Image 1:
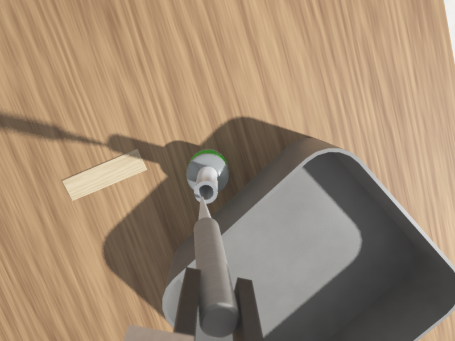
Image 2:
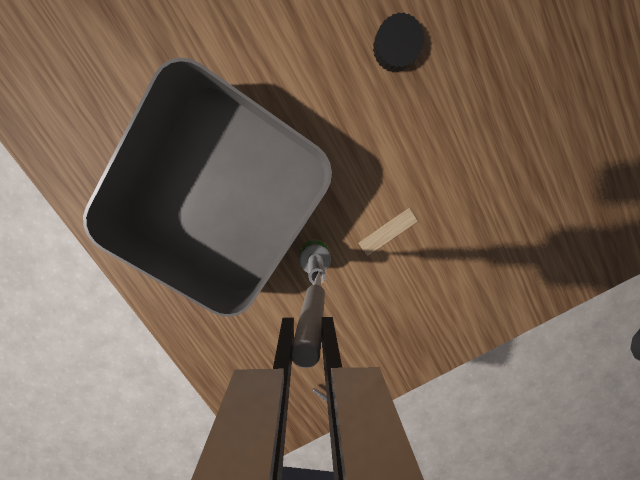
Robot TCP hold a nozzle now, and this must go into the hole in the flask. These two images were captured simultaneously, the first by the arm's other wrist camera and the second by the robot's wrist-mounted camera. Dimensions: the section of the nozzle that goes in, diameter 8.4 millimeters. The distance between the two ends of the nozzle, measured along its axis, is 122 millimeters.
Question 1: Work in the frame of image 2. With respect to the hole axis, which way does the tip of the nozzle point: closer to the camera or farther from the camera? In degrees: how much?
2.5° farther
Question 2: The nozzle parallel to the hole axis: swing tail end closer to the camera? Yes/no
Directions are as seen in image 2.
No
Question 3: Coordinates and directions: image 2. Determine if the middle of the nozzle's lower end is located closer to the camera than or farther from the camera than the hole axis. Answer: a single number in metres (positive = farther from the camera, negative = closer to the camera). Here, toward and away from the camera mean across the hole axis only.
-0.003
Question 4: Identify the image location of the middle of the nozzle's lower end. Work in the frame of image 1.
[201, 197]
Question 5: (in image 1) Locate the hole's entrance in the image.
[205, 192]
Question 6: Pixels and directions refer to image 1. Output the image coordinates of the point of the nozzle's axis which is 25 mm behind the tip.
[204, 212]
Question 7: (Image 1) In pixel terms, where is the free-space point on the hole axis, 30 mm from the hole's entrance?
[204, 206]
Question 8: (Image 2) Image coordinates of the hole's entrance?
[317, 276]
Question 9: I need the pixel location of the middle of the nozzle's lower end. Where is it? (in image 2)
[319, 273]
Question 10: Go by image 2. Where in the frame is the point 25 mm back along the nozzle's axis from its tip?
[317, 282]
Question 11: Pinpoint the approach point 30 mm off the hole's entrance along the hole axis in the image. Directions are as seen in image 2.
[318, 289]
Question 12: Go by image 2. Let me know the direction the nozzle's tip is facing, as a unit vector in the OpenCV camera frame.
[0.05, -0.17, 0.98]
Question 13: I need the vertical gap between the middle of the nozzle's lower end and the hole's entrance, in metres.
0.001
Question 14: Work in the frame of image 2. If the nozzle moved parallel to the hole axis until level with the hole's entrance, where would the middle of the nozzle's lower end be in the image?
[319, 272]
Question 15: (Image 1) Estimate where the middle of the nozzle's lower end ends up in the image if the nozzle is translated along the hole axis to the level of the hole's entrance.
[202, 197]
